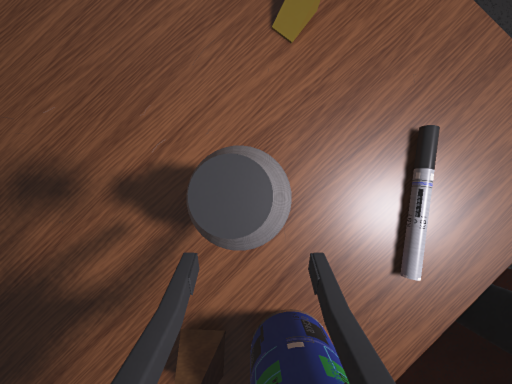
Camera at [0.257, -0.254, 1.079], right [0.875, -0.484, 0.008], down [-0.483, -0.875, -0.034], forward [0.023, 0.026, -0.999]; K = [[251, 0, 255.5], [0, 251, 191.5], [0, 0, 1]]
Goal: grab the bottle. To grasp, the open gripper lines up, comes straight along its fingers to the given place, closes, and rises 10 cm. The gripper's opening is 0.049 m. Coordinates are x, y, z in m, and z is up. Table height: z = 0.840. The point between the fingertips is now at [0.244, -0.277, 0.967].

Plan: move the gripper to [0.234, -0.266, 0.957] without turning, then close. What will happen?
A finger catches its edge, and pushes it aside.

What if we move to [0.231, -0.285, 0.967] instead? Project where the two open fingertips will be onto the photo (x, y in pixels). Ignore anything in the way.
[180, 290] and [291, 290]

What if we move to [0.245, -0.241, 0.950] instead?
[172, 189] and [267, 190]

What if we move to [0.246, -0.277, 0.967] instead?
[201, 259] and [312, 259]

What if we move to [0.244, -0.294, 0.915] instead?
[228, 264] and [304, 264]

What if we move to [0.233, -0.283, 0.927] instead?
[200, 261] and [281, 261]

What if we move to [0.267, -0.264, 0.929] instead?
[235, 207] and [317, 207]

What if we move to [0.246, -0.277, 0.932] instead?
[214, 244] and [298, 244]
